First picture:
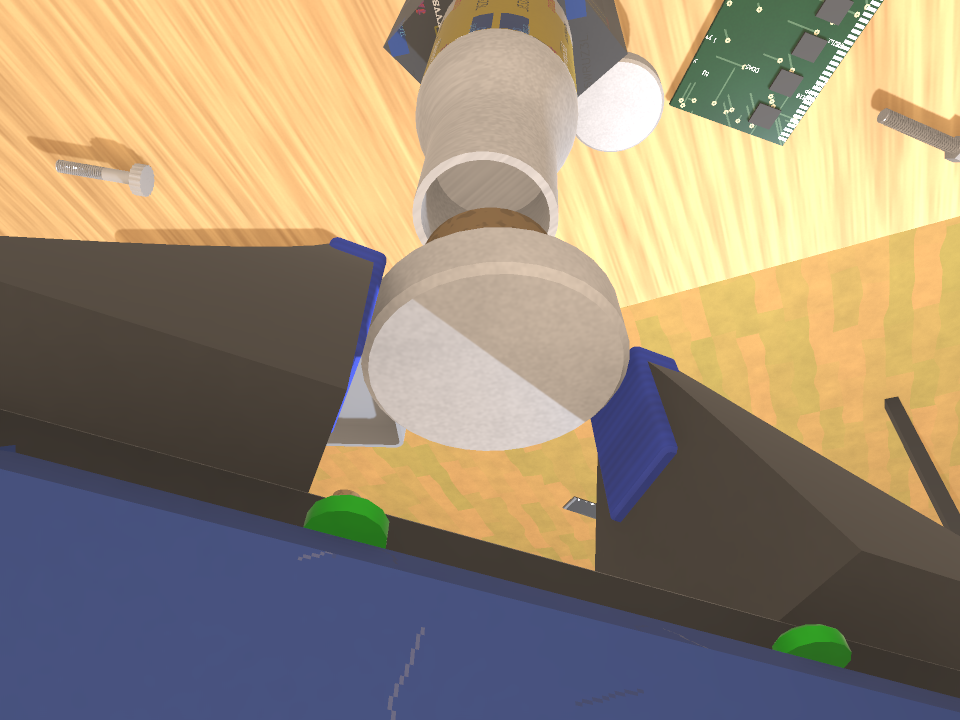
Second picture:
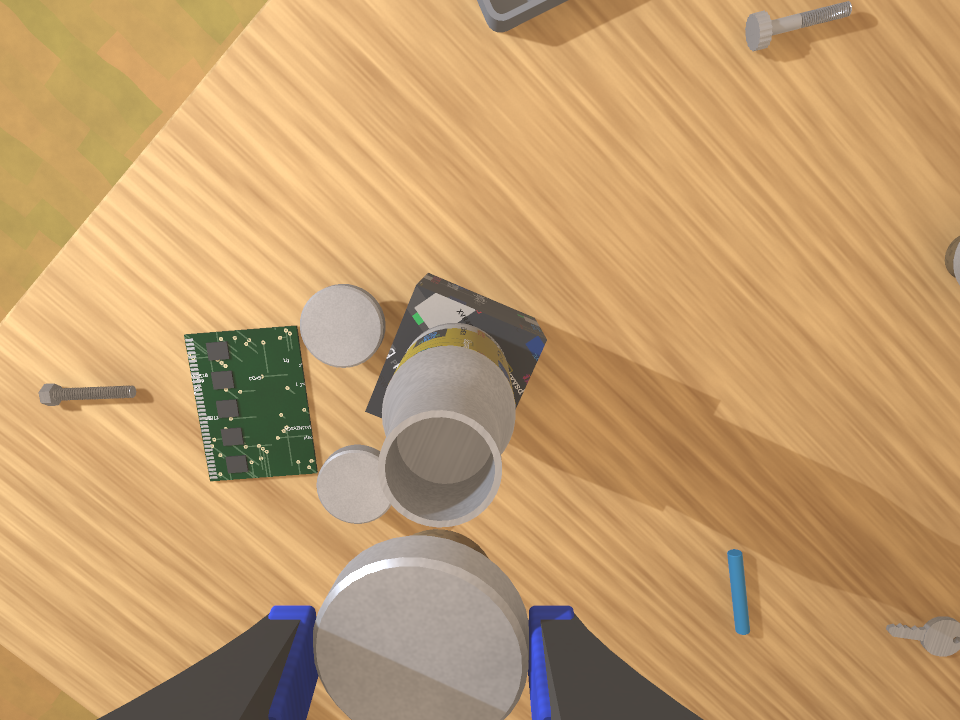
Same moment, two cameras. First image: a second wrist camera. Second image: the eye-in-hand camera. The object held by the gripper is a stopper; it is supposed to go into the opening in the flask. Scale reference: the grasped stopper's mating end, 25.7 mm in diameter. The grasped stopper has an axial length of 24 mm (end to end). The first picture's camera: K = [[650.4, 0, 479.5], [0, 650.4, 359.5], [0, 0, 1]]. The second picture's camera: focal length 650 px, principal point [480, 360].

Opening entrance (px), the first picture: [485, 219]
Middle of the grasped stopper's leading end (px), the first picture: [488, 266]
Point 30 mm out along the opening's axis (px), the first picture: [474, 315]
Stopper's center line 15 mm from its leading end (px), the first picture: [493, 330]
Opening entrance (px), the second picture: [439, 469]
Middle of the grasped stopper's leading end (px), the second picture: [440, 578]
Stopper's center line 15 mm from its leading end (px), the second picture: [427, 626]
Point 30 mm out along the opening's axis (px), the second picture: [430, 527]
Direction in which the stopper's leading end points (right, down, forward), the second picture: [0.10, -0.23, 0.97]
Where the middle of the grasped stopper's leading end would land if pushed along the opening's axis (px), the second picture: [448, 511]
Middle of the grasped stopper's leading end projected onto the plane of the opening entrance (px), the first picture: [497, 172]

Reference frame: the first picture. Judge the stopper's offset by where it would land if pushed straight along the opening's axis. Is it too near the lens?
Yes

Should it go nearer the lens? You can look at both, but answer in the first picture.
No

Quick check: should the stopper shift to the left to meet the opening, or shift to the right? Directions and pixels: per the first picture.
It should shift to the left.

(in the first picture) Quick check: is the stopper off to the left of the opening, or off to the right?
It's off to the right.

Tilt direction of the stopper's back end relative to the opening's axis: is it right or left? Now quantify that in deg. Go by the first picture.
6° right

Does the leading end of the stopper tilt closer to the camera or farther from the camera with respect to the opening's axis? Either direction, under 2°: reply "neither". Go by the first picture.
neither

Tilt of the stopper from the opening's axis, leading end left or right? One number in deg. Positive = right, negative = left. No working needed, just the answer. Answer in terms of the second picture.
6

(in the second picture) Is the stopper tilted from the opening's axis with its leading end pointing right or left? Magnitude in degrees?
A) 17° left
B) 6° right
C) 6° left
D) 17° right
B
